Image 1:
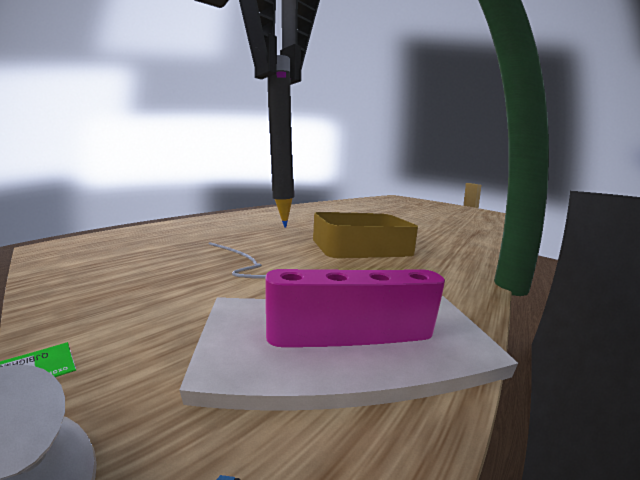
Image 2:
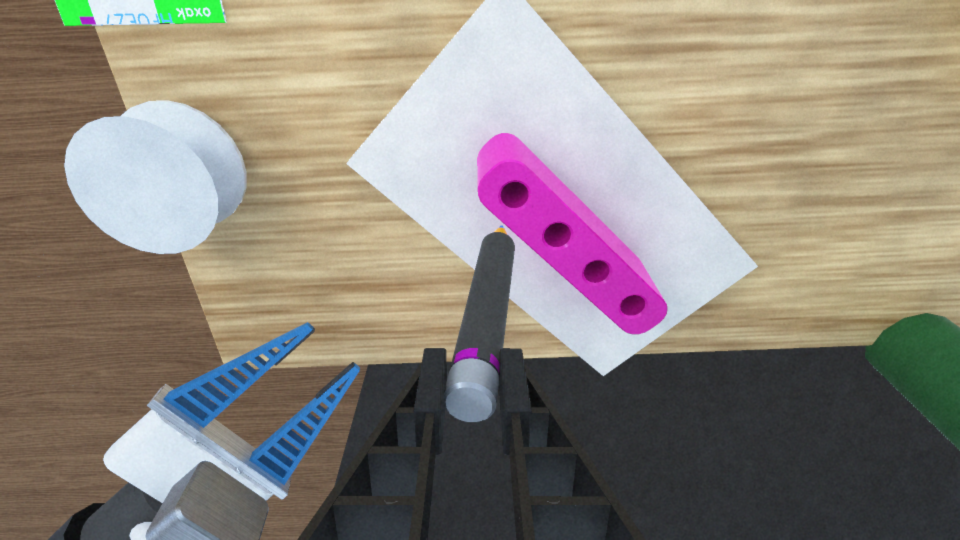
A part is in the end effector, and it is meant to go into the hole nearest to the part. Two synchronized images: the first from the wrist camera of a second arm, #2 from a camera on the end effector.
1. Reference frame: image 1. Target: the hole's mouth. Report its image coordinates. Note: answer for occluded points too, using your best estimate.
(291,275)

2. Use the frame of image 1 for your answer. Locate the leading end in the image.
(285,227)

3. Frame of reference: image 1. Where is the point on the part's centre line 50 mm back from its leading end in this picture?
(281,153)

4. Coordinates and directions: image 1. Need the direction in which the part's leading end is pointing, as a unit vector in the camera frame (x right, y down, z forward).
[0.03, 0.94, 0.34]

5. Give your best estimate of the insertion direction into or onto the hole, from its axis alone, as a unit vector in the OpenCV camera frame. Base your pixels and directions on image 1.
[-0.06, 0.97, 0.24]

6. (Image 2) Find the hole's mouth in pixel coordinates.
(514,196)

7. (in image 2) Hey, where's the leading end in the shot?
(501,226)

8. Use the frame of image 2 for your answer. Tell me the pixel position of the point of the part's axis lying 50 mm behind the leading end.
(491,282)

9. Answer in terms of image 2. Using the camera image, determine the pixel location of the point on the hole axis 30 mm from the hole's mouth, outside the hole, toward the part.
(519,219)

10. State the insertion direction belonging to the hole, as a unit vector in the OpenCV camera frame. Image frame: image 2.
[-0.01, -0.50, 0.87]

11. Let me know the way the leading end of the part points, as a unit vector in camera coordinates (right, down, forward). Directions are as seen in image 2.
[0.12, -0.49, 0.86]

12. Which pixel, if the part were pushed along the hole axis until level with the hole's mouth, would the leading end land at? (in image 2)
(498,196)

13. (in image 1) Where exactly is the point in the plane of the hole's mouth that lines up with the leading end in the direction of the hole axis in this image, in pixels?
(283,279)

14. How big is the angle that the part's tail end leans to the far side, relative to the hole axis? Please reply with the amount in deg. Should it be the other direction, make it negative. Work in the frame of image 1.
-5

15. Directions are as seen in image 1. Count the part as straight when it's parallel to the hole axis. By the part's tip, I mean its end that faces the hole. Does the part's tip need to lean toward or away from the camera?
It needs to lean toward the camera.

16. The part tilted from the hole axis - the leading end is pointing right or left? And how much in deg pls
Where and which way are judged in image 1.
Right, 5°

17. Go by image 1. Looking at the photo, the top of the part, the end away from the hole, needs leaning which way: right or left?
right

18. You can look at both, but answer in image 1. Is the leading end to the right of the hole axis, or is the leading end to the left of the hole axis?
Left

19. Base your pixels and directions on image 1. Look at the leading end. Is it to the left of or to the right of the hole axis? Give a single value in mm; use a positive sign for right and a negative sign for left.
-5.8

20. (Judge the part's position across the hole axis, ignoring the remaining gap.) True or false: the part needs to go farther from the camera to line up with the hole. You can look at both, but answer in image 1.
True

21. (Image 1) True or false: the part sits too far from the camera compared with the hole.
False

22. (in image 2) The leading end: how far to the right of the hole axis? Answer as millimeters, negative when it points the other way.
-8.6

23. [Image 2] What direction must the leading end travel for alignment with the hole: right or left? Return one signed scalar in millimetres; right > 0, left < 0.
8.6

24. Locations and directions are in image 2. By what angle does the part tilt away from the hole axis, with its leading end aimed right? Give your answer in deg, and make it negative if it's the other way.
7

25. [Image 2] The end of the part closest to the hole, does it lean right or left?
It leans right.
